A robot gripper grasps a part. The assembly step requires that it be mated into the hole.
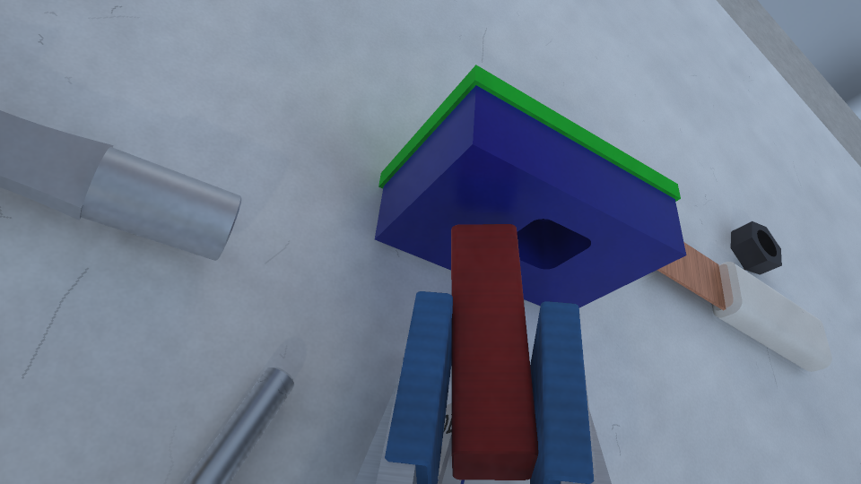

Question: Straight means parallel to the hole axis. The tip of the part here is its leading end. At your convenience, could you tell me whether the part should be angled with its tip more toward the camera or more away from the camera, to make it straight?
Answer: Toward

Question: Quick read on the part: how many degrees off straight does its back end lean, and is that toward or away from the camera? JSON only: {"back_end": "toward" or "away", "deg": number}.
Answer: {"back_end": "toward", "deg": 5}

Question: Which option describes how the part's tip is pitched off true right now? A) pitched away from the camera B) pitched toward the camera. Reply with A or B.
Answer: A

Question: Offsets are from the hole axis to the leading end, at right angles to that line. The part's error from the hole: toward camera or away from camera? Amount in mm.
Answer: Toward camera, 10.8 mm.

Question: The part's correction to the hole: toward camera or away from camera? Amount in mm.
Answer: Away from camera, 10.8 mm.

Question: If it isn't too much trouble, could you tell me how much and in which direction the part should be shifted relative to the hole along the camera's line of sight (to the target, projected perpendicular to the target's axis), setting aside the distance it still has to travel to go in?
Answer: 10.8 mm away from the camera

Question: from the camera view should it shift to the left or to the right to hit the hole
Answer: to the right

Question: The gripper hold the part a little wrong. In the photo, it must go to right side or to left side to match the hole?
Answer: Right side

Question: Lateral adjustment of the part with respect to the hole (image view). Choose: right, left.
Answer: Right

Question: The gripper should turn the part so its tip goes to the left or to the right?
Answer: So the tip goes to the right.

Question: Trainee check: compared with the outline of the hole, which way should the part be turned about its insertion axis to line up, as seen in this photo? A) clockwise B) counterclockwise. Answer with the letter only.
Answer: A
